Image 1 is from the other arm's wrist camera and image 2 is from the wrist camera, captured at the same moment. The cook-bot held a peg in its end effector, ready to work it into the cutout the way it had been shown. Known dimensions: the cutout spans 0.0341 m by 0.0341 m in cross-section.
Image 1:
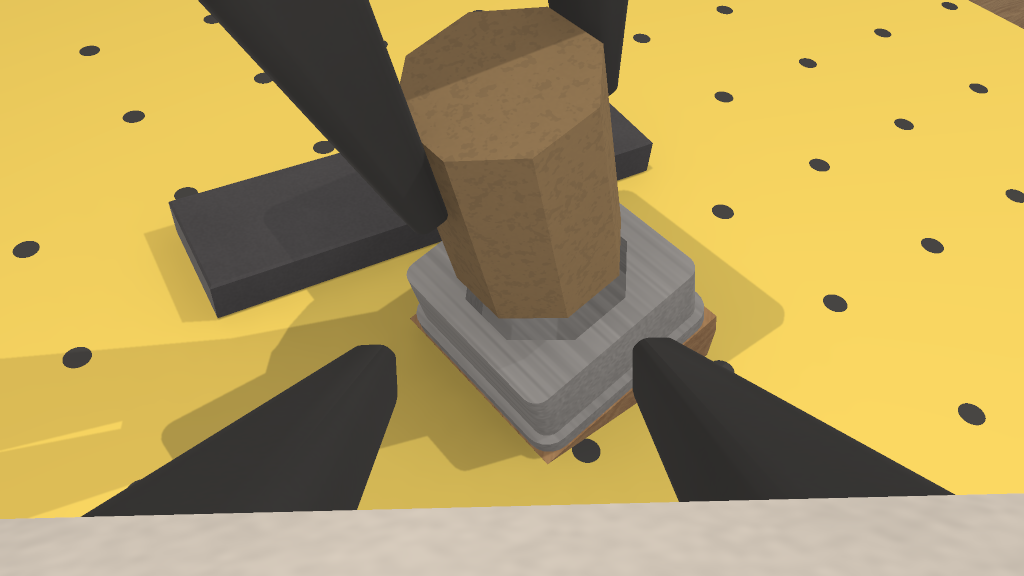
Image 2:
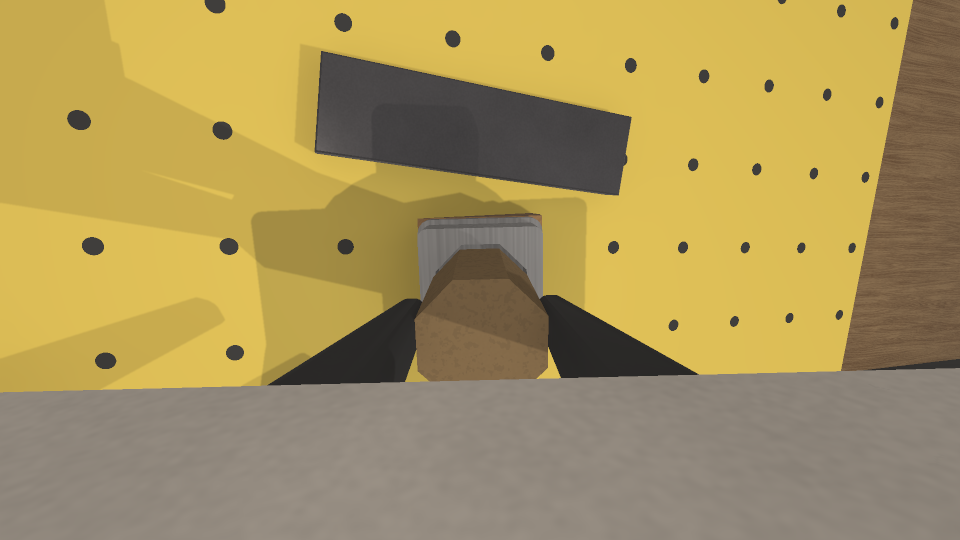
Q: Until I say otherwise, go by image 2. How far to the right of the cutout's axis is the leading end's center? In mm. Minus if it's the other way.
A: -0.4
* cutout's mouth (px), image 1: (546, 270)
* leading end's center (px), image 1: (539, 248)
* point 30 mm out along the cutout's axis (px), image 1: (524, 182)
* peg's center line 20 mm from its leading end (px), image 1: (524, 188)
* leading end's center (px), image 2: (480, 294)
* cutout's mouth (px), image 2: (481, 289)
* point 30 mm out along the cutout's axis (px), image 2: (482, 312)
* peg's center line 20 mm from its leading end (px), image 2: (481, 311)
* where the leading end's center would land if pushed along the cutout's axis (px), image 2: (480, 289)
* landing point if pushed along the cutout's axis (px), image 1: (544, 271)

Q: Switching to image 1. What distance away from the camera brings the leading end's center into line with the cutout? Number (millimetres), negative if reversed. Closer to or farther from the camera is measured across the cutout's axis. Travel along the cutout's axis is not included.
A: 0.2
